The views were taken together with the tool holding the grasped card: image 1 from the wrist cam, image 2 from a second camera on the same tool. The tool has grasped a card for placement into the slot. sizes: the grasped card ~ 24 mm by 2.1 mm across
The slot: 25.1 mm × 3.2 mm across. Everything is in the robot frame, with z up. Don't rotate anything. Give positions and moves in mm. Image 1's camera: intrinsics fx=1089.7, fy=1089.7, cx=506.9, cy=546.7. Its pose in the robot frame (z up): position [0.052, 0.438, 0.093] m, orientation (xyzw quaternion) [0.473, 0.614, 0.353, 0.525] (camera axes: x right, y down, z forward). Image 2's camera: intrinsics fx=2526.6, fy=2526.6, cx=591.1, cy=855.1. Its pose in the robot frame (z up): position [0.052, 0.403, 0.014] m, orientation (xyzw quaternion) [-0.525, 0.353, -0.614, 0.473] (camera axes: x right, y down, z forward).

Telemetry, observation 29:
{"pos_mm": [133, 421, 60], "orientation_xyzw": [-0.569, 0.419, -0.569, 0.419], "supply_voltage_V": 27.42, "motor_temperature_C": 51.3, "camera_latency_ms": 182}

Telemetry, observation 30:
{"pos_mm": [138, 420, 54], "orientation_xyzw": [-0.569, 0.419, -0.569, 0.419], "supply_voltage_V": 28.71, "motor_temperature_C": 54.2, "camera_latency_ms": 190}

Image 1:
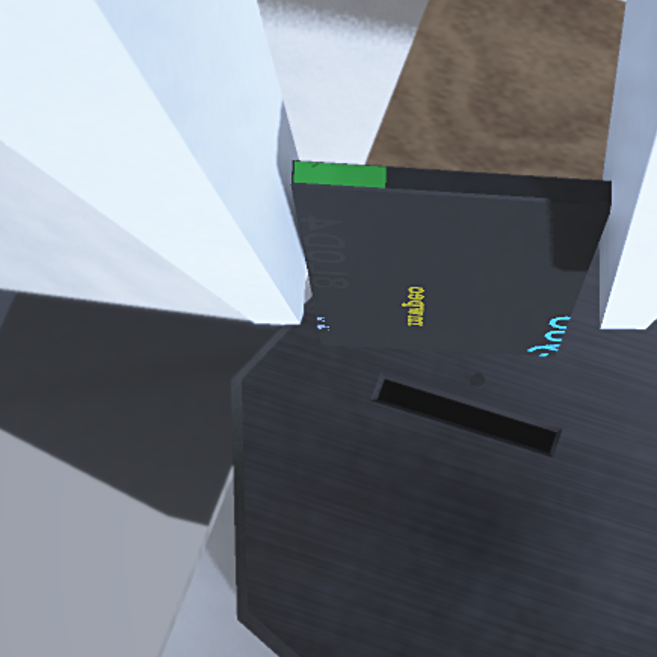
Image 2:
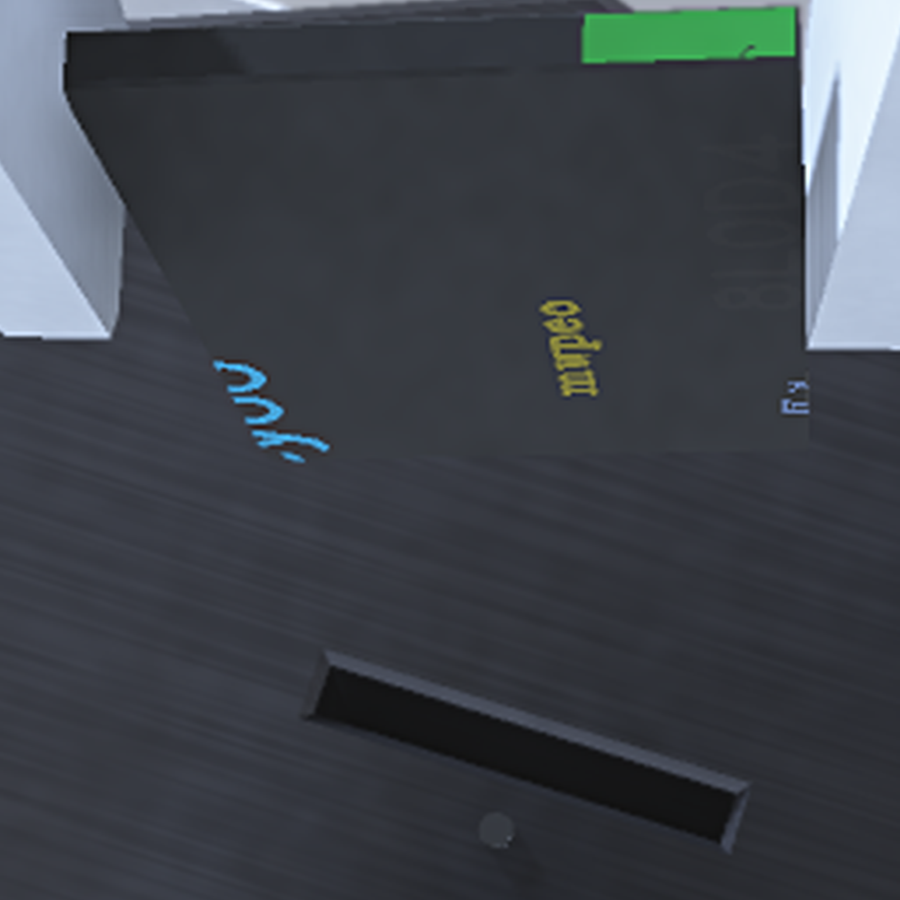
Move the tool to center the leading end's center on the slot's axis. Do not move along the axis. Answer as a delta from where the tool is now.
[0, 0, -5]
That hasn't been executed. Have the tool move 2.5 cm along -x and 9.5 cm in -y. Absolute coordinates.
[113, 325, 54]
